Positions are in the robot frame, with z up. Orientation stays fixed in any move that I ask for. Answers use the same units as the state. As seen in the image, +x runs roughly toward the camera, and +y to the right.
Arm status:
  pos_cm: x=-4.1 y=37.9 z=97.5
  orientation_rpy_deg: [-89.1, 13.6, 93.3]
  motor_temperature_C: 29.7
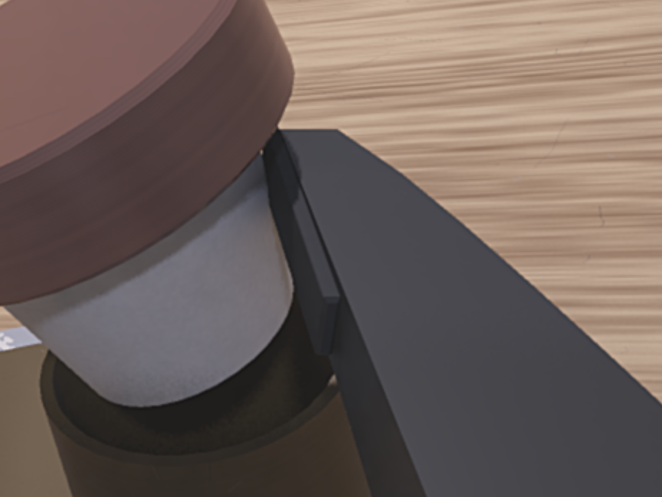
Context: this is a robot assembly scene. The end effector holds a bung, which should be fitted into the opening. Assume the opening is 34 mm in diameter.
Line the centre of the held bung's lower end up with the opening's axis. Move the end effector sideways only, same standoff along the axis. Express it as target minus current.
x=0.0 y=0.0 z=0.0

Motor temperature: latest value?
29.7 C
